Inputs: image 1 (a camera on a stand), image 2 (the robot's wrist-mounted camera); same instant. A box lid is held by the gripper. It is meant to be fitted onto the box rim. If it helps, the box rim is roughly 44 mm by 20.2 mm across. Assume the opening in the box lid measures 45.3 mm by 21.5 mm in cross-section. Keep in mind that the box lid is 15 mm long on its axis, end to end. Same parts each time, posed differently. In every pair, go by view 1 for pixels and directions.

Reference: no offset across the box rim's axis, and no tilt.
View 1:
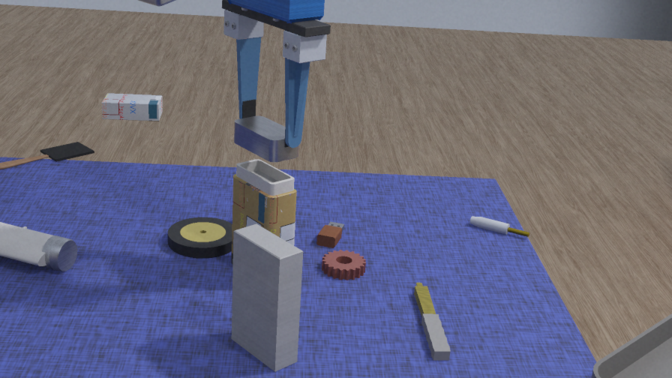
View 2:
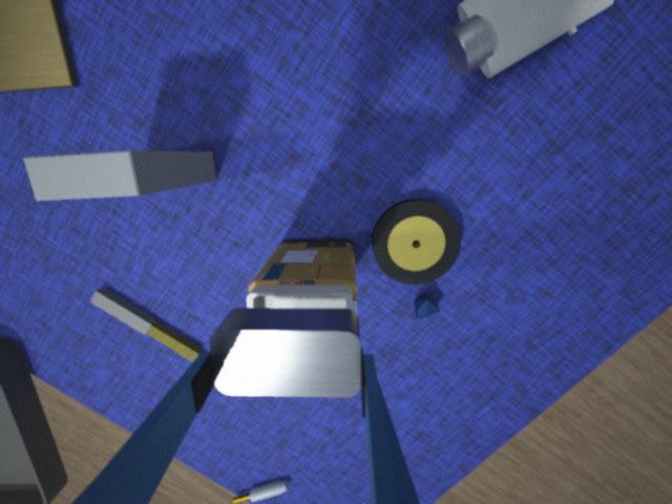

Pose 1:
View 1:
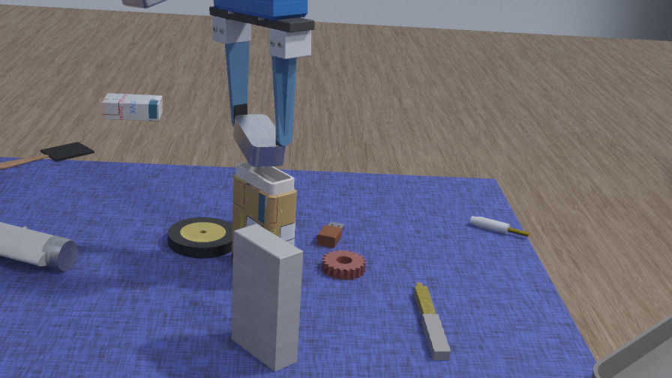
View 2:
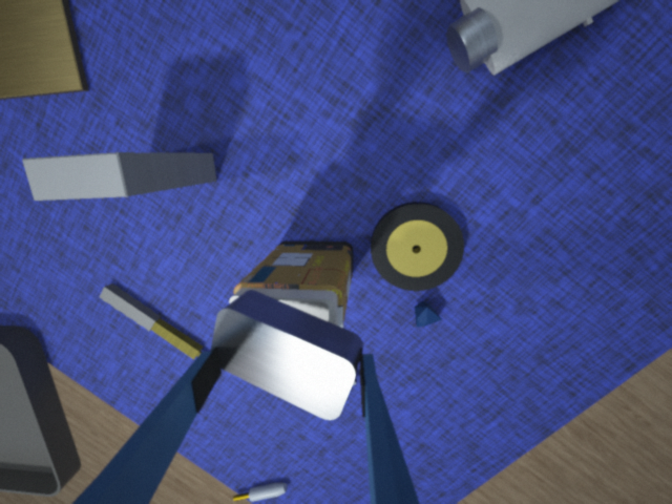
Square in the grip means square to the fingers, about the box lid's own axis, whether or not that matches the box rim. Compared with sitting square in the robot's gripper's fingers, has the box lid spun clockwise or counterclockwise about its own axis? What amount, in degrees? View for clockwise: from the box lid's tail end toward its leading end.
Clockwise, 18°
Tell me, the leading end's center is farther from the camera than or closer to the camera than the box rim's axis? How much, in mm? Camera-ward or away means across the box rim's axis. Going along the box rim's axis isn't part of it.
Farther, 6.8 mm
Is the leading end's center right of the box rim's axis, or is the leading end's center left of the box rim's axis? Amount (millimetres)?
Left, 5.5 mm
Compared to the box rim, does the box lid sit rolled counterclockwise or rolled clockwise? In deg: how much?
Clockwise, 18°
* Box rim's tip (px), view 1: (265,171)
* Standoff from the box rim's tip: 12.9 mm

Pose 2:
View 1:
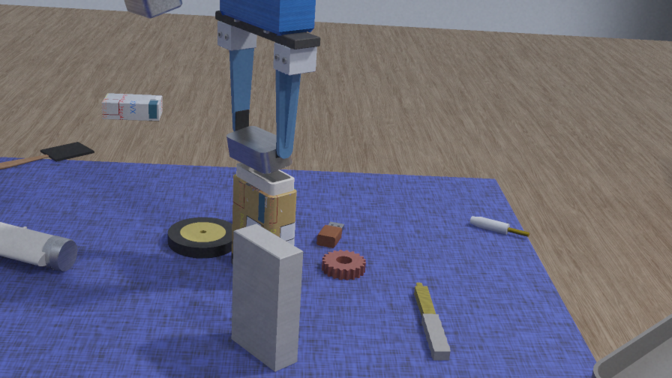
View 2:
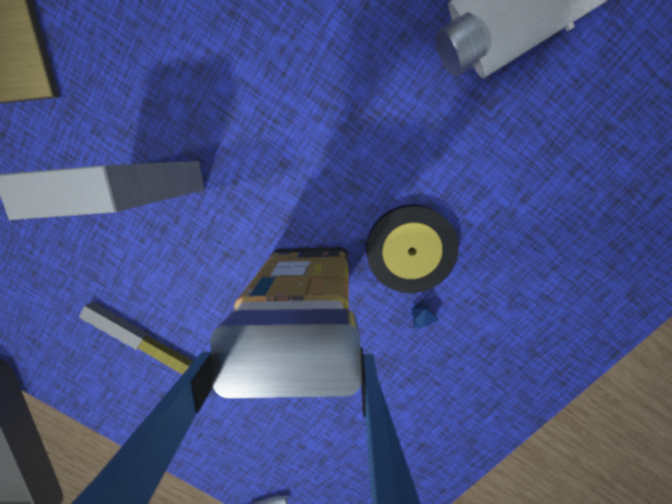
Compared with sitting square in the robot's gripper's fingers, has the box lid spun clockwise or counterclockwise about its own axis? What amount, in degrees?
0°
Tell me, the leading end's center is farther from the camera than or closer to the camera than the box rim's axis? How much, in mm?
Farther, 1.3 mm
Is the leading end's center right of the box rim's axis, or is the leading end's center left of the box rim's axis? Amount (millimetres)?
Left, 3.5 mm
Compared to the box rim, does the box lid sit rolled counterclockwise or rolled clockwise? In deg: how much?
Clockwise, 1°
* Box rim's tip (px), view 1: (265,171)
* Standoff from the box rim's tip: 8.1 mm

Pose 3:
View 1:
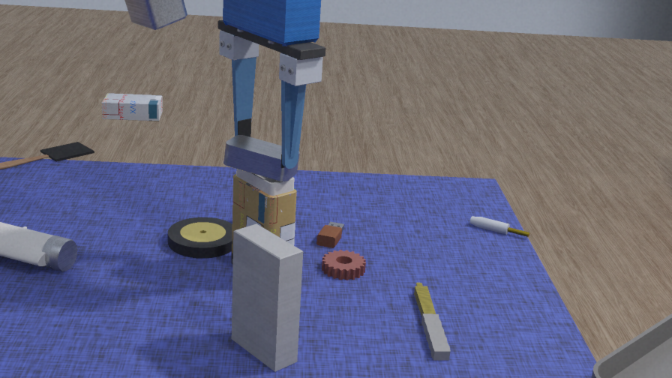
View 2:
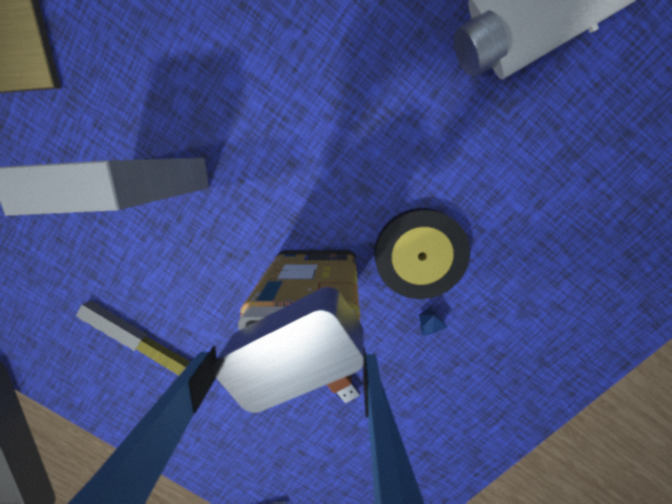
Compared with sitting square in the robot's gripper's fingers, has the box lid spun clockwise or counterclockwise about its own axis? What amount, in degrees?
Counterclockwise, 31°
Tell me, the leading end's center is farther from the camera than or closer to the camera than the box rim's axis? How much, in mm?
Closer, 2.4 mm
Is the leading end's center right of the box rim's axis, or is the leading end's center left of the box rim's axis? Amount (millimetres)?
Left, 3.4 mm
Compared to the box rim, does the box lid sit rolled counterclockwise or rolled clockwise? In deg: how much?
Counterclockwise, 30°
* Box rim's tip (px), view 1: (265,171)
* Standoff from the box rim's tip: 3.0 mm
